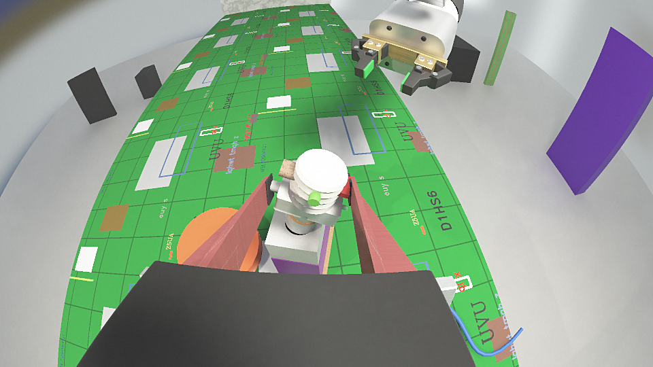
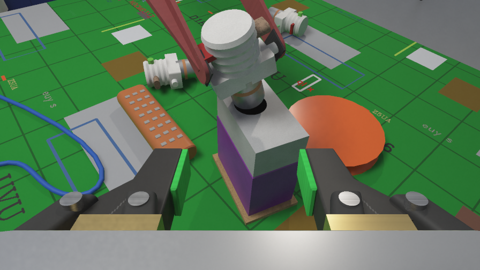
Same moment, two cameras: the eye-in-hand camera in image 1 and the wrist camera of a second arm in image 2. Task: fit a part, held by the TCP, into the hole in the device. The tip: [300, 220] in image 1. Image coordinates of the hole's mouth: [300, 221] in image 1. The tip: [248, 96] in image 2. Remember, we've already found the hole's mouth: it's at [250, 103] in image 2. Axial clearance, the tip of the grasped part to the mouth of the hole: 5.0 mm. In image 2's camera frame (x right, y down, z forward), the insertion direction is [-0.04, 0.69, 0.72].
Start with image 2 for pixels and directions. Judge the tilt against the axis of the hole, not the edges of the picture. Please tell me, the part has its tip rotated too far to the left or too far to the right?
Too far to the right.

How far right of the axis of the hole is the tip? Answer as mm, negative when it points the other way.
-2

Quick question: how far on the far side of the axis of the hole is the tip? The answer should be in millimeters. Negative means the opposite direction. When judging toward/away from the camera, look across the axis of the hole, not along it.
2

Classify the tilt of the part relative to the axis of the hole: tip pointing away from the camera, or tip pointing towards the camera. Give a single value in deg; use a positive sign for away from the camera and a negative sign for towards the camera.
11

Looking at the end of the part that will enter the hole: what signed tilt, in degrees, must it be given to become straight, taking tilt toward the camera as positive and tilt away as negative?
11°

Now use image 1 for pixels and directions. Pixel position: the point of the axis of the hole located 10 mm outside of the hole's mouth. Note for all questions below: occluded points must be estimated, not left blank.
[299, 214]

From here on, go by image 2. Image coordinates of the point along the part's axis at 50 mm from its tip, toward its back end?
[232, 44]

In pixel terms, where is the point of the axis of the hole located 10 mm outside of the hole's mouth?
[251, 93]

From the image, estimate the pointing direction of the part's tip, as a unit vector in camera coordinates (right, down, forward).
[0.22, 0.54, 0.81]

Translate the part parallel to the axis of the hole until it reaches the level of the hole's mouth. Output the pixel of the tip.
[248, 102]

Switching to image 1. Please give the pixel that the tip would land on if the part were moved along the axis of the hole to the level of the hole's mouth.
[300, 224]
